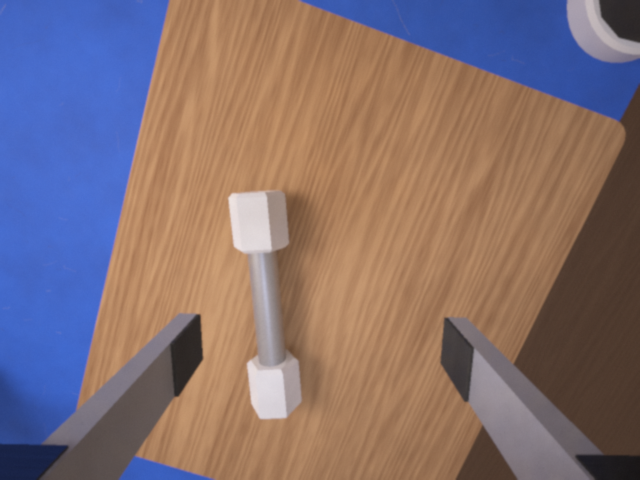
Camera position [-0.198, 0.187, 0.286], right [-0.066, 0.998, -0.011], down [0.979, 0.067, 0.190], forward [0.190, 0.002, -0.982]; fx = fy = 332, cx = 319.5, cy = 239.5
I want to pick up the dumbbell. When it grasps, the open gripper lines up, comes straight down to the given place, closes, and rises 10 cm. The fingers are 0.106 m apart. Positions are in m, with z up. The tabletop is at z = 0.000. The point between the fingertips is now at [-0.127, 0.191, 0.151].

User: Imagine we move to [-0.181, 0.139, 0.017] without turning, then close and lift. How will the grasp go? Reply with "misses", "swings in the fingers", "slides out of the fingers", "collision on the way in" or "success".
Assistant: swings in the fingers

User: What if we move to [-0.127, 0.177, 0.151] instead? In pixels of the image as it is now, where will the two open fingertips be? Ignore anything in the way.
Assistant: [170, 334] and [409, 338]

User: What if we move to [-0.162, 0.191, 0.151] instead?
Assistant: [203, 260] and [454, 263]

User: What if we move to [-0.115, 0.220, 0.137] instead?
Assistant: [272, 351] and [488, 354]

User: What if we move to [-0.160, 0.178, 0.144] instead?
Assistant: [179, 260] and [418, 263]
